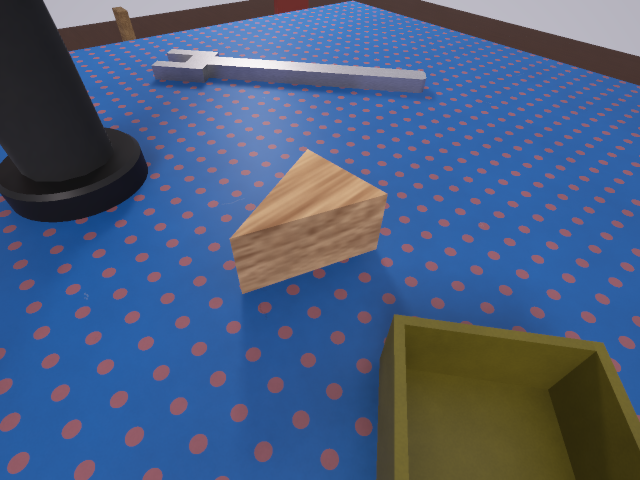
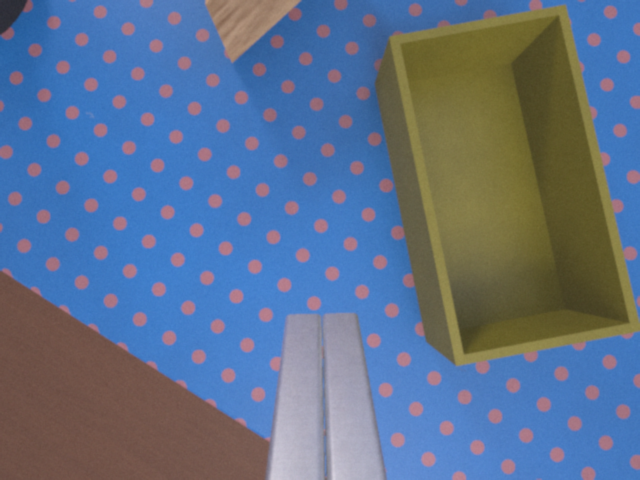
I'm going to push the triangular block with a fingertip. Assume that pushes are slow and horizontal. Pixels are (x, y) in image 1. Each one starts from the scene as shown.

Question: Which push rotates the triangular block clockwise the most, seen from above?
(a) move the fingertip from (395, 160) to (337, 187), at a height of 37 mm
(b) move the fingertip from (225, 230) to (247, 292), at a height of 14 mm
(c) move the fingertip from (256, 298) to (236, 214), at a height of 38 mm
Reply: (c)

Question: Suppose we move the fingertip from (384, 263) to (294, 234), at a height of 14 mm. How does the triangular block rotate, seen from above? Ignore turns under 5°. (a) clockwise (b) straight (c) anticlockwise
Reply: a
